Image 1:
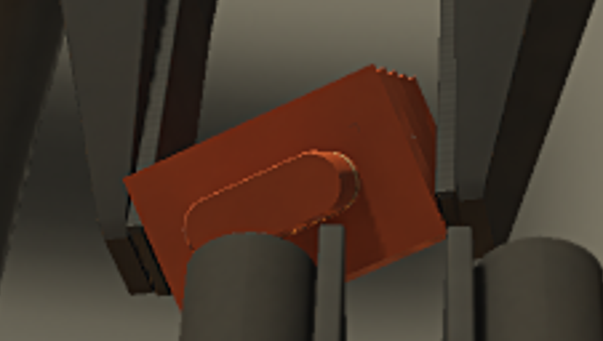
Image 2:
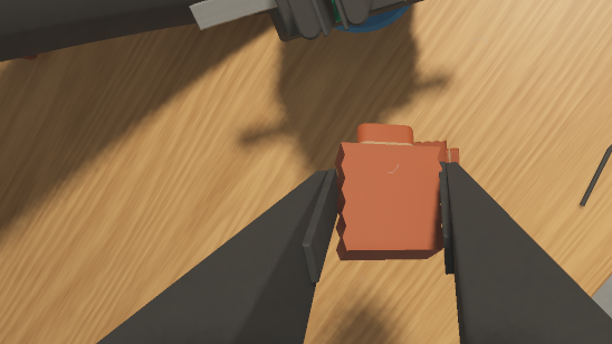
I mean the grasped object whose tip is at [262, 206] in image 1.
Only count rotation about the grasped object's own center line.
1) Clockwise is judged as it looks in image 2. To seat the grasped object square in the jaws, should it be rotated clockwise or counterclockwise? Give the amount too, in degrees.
Counterclockwise, 17.3°
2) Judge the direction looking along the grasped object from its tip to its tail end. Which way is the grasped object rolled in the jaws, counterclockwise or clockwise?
Counterclockwise
